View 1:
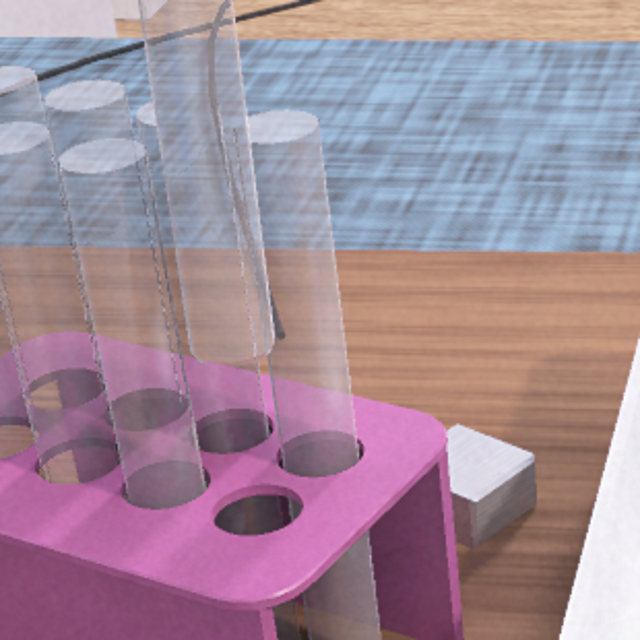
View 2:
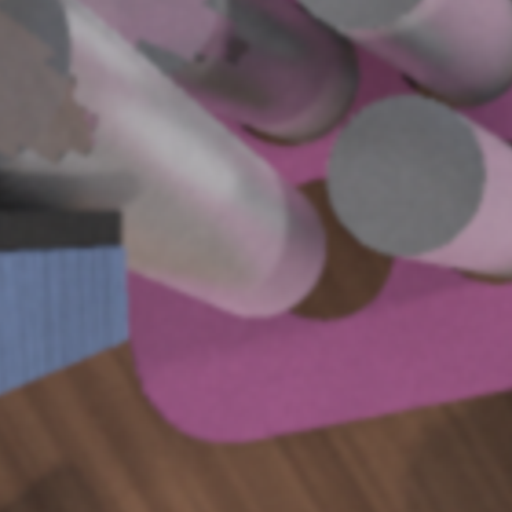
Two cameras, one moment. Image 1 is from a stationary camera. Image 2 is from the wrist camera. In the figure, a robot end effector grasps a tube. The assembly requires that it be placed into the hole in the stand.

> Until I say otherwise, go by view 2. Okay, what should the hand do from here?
Swing the tube's rear end 4.1 degrees left and 3.2 degrees toward the bottom of the picture, pivoting on its leading end. Move the tube 1 mm toward the top of the picture. Then slide it straight in.
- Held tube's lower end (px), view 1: (233, 351)
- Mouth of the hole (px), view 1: (257, 509)
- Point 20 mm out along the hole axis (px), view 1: (239, 401)
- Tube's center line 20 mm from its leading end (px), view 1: (216, 223)
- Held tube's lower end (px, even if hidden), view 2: (258, 248)
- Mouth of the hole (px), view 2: (324, 249)
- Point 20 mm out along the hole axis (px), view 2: (282, 241)
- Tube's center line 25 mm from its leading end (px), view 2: (211, 219)
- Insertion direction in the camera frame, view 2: [0.18, 0.03, 0.98]
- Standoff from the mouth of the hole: 29 mm
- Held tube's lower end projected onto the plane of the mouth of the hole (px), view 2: (320, 258)
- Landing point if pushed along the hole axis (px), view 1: (259, 512)

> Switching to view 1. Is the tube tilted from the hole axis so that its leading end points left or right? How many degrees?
1.2 degrees left
